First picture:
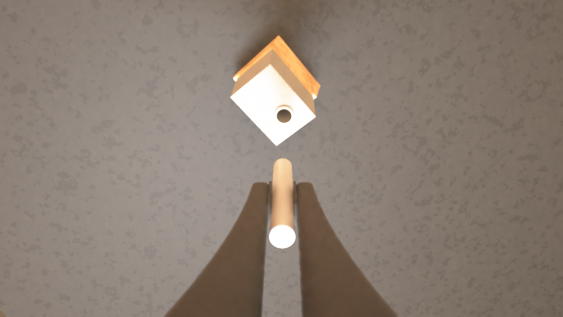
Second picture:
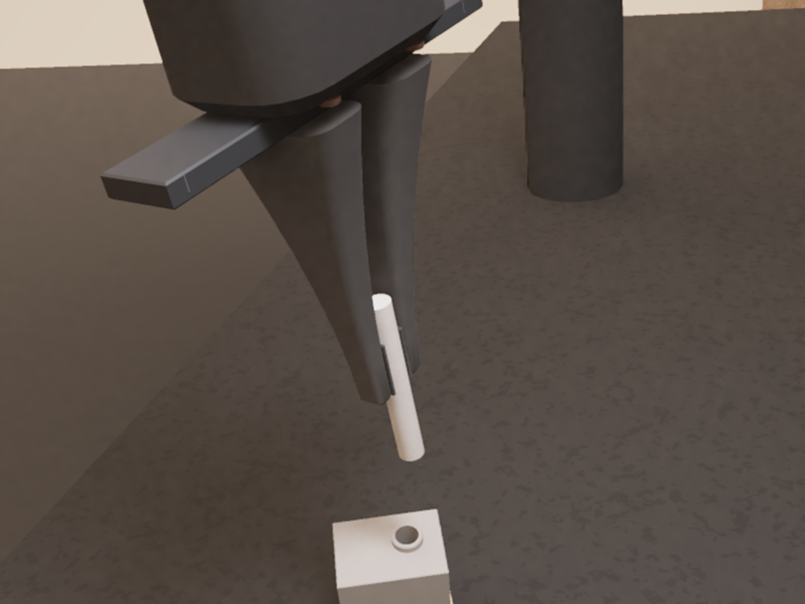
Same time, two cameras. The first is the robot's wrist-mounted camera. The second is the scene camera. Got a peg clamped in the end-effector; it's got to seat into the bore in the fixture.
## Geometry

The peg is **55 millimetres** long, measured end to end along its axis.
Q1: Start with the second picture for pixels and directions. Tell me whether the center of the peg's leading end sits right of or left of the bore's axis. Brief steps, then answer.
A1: Tip at [411, 452], bore at [406, 535]
Gap along the axis ≈ 41.7 mm
Pushed straight in, it lands at [420, 541]
Its miss has a component of 12.5 px right
Scale that way ≈ 3.03 px/mm
Offset = 12.5 / 3.03 = 4.1 mm
Final answer: right

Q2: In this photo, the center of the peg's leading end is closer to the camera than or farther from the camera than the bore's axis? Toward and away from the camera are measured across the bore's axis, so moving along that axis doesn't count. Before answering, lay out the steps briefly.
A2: The second picture: tip at [411, 452], bore at [406, 535]
The first picture: tip at [282, 166], bore at [284, 116]
Let g be the gap along the axis, d the offset away from the second picture's camera, and s the offset to the right in the second picture
s ≈ 4.1 mm
In the second picture it looks 24.1 mm out along the axis: 0.64 g + 0.77 d - 0.01 s = 24.1
In the first picture it looks 21.6 mm out along the axis: 0.4 g - 0.58 d + 0.71 s = 21.6
Solving: g = 41.8 mm, d = -3.4 mm
Final answer: closer

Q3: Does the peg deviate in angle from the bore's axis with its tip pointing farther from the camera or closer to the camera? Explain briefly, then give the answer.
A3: Tip at [411, 452]
50 mm back along its center line: [380, 316]
If it were straight, that would be at [399, 323]
The difference has a component of 10.6 px farther from the camera
At about 2.25 px/mm, that's 10.6 / 2.25 = 4.7 mm
Its back end leans asin(4.7 / 50) = 5° that way, so its tip points closer to the camera
Final answer: closer

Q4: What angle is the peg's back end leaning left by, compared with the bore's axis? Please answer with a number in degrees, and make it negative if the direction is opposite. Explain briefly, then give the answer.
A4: Tip at [411, 452]
50 mm back along its center line: [380, 316]
If it were straight, that would be at [399, 323]
The difference has a component of 18.5 px left
At about 3.65 px/mm, that's 18.5 / 3.65 = 5.1 mm
Its back end leans asin(5.1 / 50) = 6° that way, so its tip points right
Final answer: +6
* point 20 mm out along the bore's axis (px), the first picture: [283, 133]
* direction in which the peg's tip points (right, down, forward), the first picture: [0.00, -0.37, 0.93]
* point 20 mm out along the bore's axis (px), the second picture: [402, 494]
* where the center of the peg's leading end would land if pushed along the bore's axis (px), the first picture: [284, 125]
